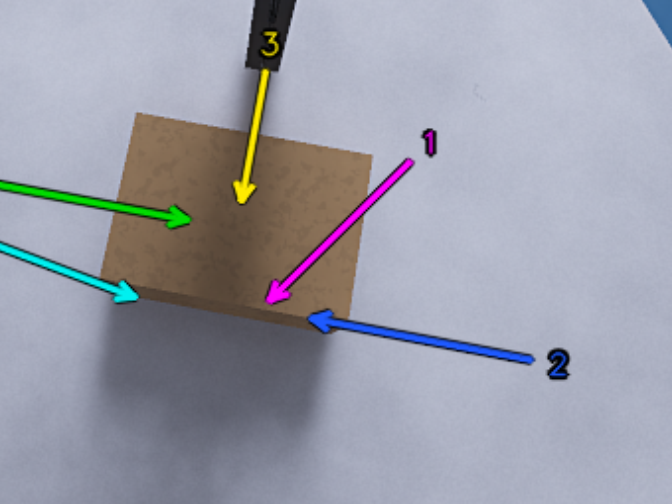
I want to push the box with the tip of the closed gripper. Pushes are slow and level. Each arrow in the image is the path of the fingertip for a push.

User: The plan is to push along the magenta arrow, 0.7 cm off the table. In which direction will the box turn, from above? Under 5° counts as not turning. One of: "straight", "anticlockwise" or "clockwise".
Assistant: clockwise
